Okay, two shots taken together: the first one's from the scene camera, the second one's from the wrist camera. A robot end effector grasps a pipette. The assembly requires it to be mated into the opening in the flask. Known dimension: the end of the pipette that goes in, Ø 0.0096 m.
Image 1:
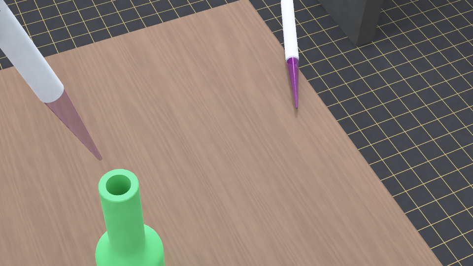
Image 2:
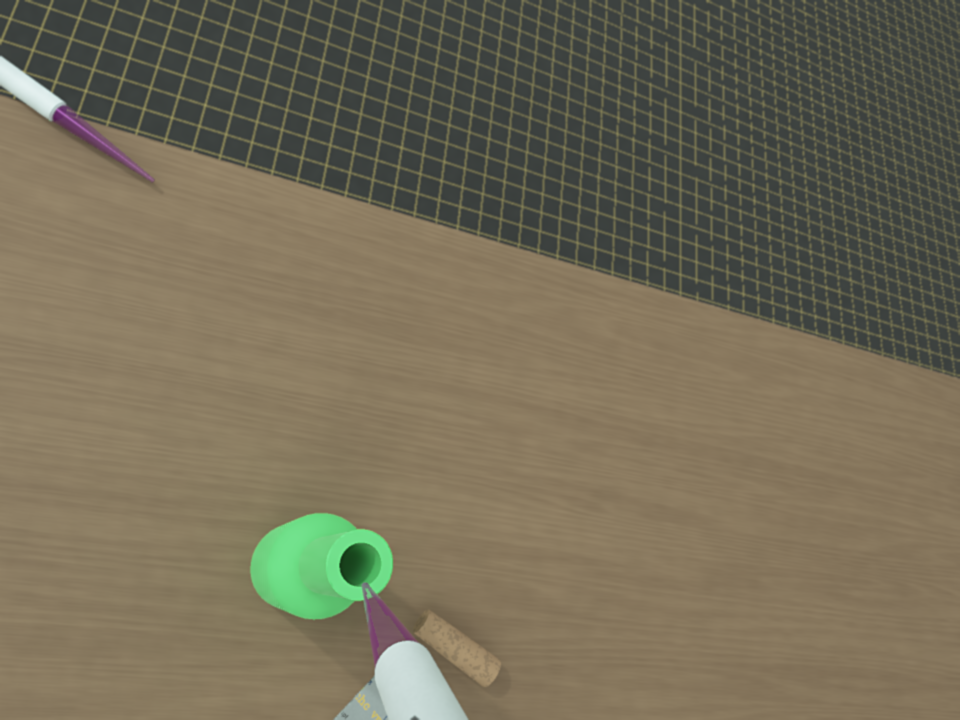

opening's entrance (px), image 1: [118, 184]
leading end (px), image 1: [100, 158]
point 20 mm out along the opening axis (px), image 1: [114, 159]
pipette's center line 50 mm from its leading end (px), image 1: [50, 91]
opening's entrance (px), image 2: [360, 564]
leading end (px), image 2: [365, 586]
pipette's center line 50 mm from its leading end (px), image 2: [404, 671]
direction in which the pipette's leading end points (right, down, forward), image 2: [-0.30, 0.02, 0.95]
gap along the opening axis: 20.1 mm
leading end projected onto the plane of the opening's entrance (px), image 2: [347, 584]
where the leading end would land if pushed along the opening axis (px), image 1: [105, 184]
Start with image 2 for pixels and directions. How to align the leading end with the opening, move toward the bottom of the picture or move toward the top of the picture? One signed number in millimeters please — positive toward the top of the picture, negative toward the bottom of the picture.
5.2
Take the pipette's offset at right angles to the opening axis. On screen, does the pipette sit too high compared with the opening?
No
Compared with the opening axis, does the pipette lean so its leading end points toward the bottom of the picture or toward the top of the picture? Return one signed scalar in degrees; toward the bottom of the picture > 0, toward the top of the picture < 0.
-15
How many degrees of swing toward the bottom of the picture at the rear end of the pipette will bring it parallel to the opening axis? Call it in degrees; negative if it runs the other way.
-15
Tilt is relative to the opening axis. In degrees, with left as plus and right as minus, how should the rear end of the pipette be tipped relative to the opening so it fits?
-4°
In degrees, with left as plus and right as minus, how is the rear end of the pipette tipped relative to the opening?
+4°
